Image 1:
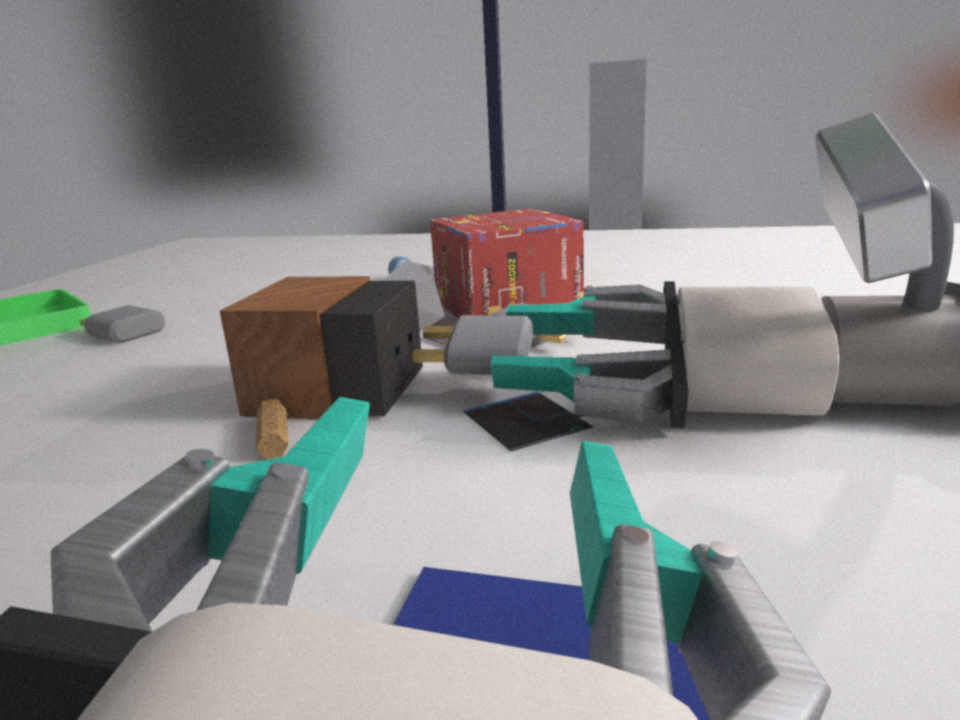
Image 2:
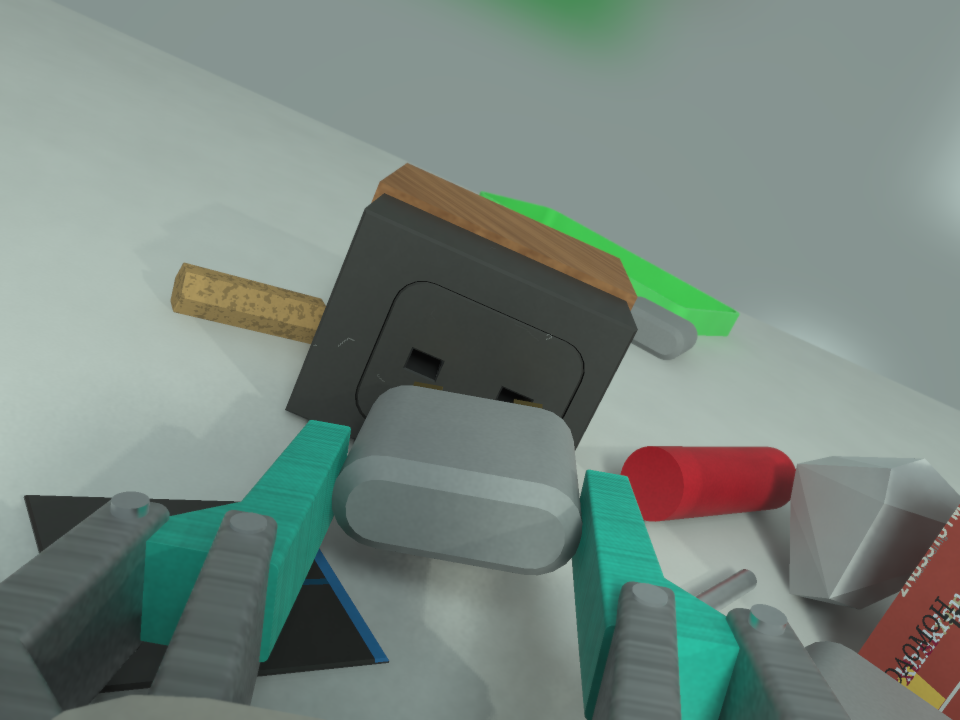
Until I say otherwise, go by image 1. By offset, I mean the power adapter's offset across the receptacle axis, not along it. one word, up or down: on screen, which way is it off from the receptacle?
up
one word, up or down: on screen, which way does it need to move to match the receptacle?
down
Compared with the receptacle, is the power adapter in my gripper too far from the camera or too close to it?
It's too far from the camera.
